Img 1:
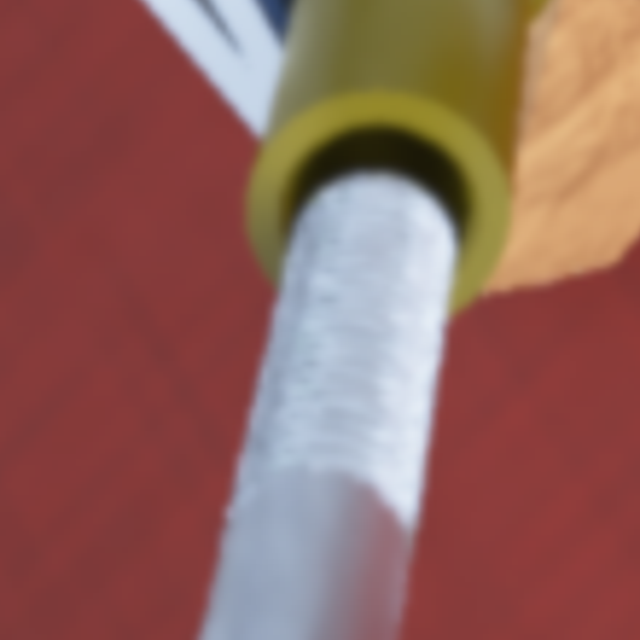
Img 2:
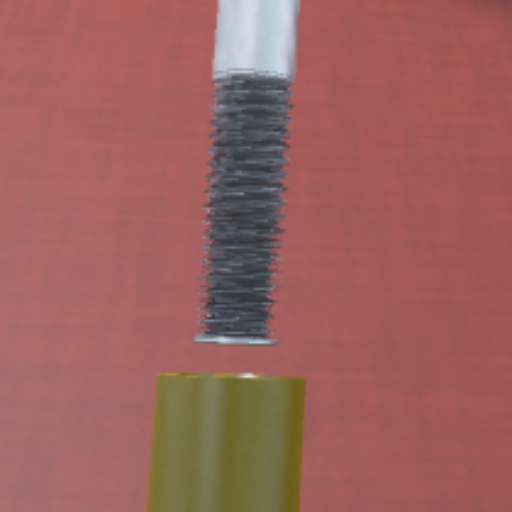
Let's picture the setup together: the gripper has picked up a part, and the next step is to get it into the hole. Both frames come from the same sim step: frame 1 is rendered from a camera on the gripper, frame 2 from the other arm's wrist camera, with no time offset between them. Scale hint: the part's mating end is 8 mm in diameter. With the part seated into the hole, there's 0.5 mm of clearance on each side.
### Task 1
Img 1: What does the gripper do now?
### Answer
It's lined up and straight, so guide it straight in.
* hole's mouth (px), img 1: (379, 213)
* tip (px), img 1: (374, 244)
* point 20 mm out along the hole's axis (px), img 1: (338, 450)
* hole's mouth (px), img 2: (232, 375)
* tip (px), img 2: (235, 344)
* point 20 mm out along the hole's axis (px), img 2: (246, 152)
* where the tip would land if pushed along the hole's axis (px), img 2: (233, 375)
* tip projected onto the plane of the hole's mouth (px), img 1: (379, 215)
